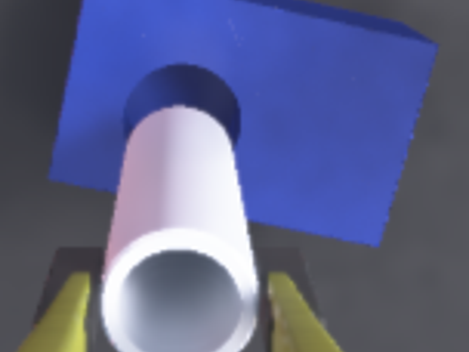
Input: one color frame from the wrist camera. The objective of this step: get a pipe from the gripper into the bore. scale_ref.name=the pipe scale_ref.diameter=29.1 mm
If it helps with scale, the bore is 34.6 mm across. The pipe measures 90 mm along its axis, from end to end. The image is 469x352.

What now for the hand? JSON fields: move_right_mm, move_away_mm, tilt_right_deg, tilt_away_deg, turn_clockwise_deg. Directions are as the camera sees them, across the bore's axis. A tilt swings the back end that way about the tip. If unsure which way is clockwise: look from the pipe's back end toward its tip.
{"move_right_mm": 1.5, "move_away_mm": -5.4, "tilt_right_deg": 1, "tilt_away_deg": 0, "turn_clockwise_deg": 0}
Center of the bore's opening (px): (181, 122)
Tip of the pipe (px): (178, 158)
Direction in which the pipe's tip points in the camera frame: [0.00, -0.27, 0.96]
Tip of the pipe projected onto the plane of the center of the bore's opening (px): (178, 140)
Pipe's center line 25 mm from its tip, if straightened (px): (180, 188)
